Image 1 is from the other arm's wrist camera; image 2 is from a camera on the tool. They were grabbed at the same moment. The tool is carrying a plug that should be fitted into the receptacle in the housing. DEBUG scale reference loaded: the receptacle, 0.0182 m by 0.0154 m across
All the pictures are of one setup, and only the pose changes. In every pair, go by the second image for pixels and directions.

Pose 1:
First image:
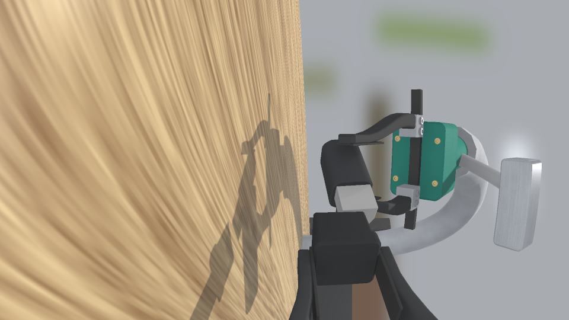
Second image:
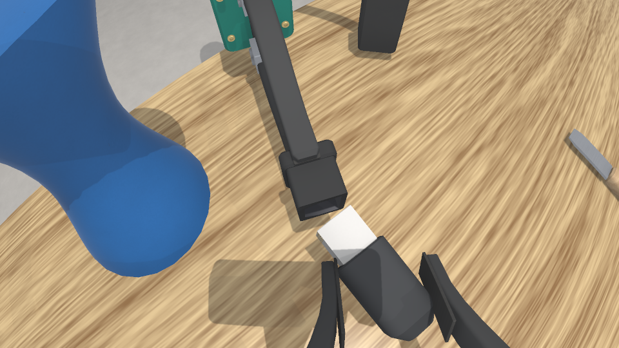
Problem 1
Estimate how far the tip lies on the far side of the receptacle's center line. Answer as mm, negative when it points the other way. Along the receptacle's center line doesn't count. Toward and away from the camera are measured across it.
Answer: -11
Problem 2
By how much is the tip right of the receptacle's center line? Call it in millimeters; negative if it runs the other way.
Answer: 2
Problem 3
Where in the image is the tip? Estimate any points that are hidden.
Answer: [331, 221]
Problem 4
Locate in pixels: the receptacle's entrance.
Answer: [322, 208]
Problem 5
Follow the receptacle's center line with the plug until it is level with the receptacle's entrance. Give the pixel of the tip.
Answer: [324, 199]

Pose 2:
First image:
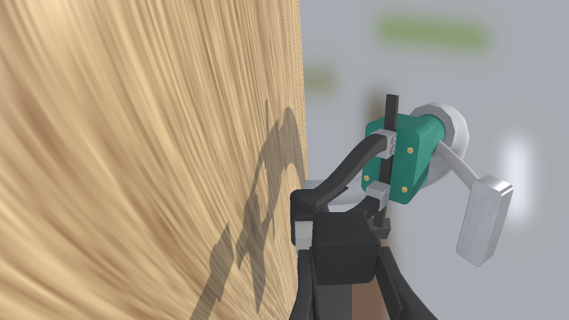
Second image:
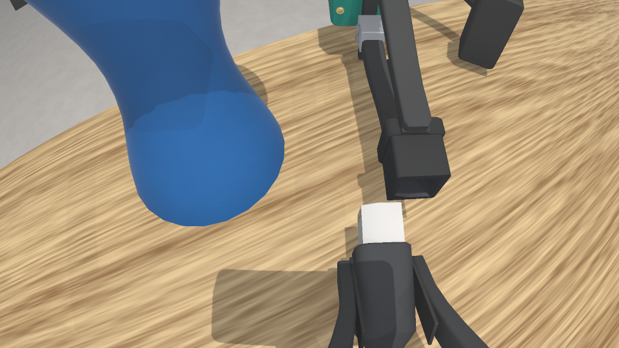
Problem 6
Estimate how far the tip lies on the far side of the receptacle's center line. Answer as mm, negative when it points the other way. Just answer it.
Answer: 6
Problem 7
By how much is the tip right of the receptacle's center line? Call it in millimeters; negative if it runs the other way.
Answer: -16
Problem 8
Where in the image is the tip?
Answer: [377, 209]
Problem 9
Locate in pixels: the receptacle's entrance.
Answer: [417, 188]
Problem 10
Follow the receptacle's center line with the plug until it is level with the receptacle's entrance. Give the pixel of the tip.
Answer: [376, 199]
